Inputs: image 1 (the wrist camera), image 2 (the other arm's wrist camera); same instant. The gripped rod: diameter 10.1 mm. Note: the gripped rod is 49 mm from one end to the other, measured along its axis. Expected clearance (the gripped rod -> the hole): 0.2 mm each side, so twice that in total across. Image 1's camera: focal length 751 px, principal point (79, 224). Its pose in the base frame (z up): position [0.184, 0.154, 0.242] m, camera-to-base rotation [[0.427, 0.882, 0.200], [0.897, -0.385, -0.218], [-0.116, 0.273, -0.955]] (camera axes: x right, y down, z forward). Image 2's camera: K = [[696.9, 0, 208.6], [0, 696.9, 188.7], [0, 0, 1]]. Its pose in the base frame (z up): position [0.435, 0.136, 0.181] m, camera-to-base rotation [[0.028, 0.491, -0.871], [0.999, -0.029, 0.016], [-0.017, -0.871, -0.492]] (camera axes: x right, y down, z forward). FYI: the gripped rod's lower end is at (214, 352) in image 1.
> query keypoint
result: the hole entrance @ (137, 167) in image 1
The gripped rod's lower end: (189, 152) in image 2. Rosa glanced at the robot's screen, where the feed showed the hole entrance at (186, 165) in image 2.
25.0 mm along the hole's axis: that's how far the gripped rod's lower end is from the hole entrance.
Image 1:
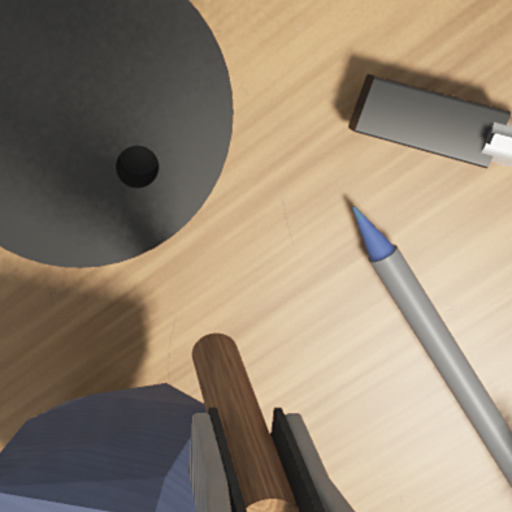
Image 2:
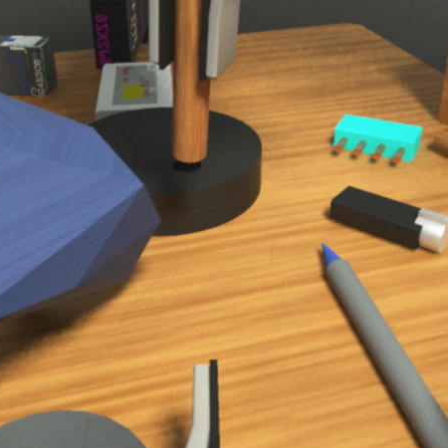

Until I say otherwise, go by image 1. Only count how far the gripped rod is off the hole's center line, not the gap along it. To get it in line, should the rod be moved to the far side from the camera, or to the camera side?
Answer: To the camera side, 36 mm.

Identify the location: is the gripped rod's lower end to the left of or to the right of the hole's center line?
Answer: right

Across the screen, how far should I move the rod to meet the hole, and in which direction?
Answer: 17 mm to the left

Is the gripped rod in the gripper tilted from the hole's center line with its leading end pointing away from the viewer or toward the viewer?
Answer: toward

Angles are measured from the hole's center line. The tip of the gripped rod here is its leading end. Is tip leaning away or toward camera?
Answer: toward
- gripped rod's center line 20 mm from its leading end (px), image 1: (232, 409)
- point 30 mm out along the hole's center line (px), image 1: (131, 197)
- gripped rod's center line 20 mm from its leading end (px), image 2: (191, 92)
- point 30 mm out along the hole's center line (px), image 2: (183, 86)
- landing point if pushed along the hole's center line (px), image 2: (191, 225)
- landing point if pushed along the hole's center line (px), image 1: (209, 309)
